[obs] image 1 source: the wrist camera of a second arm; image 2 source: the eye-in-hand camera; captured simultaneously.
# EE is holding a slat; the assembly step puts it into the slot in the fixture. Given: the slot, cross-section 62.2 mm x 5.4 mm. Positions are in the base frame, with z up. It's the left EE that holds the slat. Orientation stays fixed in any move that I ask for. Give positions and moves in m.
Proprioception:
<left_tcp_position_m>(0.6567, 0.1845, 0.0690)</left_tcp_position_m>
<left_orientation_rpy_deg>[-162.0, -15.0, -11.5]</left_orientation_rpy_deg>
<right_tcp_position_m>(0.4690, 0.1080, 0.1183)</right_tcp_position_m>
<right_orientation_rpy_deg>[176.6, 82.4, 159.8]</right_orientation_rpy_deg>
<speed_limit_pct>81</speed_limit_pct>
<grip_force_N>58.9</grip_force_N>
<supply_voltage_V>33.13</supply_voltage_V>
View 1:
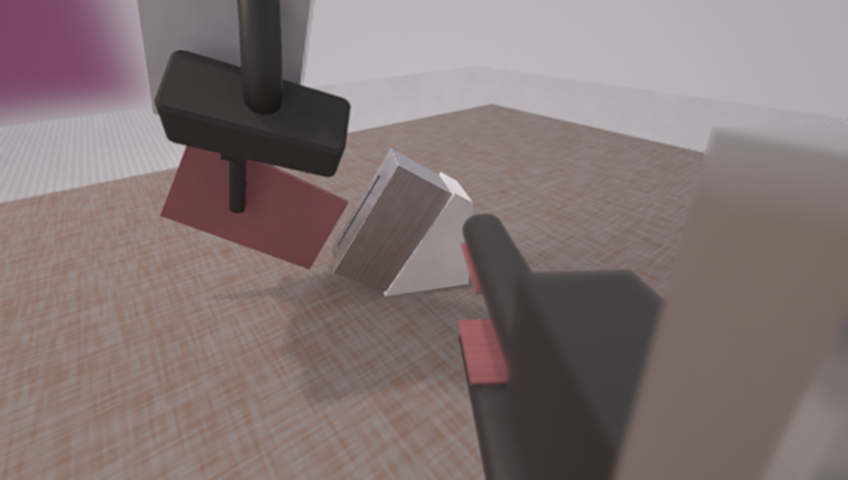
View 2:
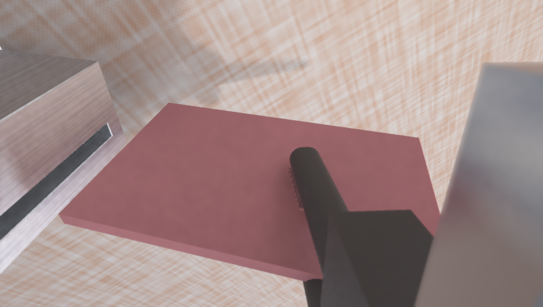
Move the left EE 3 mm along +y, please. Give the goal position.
(0.6567, 0.1875, 0.0690)
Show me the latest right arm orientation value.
[176.6, 82.4, 159.8]
